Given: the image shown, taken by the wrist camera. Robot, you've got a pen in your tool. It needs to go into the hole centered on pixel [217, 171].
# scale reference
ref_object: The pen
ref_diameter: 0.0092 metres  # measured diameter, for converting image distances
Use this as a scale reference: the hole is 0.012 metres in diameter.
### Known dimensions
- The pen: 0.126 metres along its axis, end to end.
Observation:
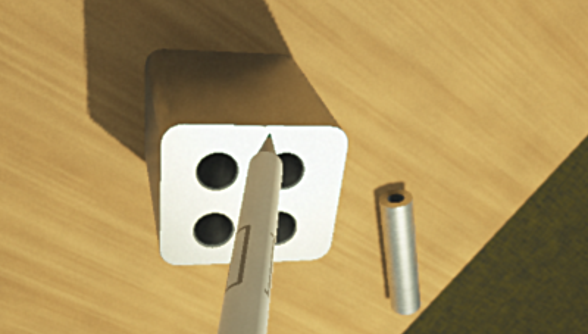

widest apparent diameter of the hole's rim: 40 px
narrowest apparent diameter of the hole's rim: 35 px
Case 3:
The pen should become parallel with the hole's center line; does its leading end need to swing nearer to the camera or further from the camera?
nearer
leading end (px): x=269, y=133
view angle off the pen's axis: 26°
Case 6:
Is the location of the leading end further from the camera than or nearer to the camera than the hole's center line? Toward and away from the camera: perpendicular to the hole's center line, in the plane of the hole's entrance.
nearer
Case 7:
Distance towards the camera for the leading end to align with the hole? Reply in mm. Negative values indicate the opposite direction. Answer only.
-7
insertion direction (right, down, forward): [-0.26, -0.55, 0.80]
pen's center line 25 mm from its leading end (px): x=264, y=175
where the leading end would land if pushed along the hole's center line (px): x=268, y=130
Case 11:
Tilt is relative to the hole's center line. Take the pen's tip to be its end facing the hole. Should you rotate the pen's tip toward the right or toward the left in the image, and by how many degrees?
Toward the left, 15°
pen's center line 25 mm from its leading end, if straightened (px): x=289, y=173
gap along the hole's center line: 3 mm
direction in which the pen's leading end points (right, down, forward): [0.00, -0.56, 0.83]
